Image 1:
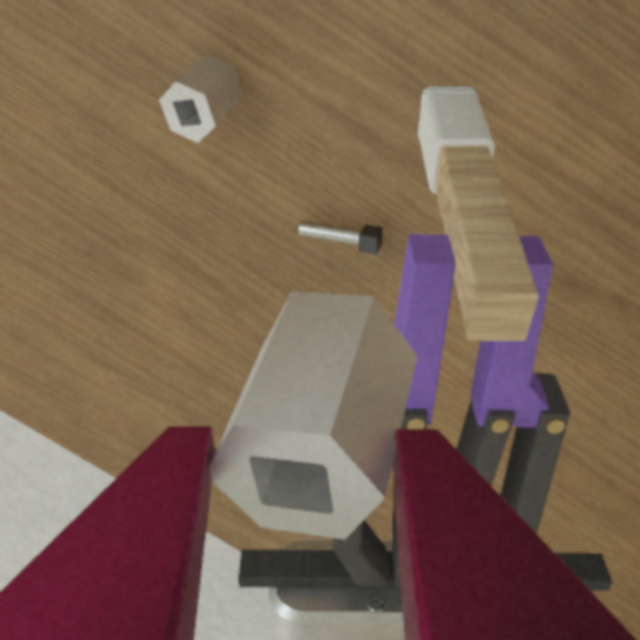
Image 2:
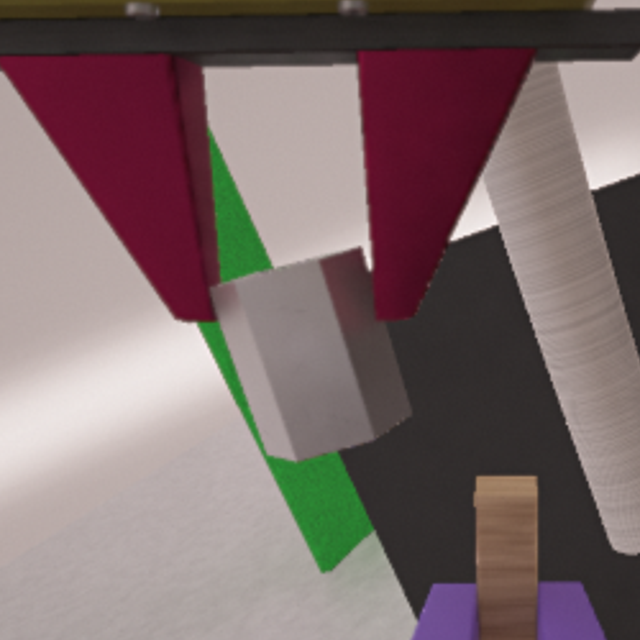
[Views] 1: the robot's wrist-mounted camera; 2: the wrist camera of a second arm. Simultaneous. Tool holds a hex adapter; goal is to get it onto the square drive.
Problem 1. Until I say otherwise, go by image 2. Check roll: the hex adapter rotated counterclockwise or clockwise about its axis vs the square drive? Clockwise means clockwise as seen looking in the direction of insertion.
counterclockwise
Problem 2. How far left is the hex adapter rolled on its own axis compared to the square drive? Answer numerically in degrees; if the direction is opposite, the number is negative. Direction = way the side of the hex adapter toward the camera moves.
-7.2
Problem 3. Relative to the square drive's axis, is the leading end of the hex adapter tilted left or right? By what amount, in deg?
13.7° right
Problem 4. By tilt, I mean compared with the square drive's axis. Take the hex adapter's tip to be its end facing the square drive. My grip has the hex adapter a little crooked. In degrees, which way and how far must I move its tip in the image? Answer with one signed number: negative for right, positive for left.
13.7°
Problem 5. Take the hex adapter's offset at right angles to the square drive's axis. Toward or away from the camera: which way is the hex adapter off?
Away from the camera
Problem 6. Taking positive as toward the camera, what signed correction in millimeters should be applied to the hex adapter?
+4.0 mm
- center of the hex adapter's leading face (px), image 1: (338, 348)
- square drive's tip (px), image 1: (501, 317)
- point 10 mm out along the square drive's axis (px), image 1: (510, 349)
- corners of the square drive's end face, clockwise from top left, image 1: (476, 292), (539, 293), (525, 341), (466, 340)
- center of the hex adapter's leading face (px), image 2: (340, 434)
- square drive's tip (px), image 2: (506, 485)
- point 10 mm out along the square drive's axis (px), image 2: (505, 439)
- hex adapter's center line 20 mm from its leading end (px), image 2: (309, 340)
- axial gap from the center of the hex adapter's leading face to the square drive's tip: 11.1 mm
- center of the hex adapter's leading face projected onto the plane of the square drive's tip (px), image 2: (343, 486)
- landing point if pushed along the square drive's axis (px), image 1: (337, 313)
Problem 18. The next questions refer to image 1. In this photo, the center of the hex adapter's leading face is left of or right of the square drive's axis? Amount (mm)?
33.1 mm left
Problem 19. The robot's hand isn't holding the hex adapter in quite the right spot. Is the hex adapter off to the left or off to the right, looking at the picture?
It's off to the left.
